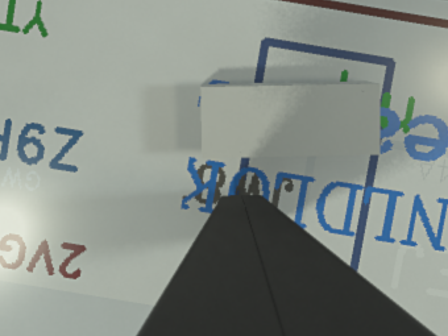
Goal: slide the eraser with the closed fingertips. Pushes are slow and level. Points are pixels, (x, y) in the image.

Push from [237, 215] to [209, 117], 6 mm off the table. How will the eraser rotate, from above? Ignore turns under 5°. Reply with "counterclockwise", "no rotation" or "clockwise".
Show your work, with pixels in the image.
In the image, it goes mostly up.
The center of mass is at [287, 118].
The push's line passes left of the center of mass.
Pushing up, left of the center of mass, turns it clockwise.
Answer: clockwise
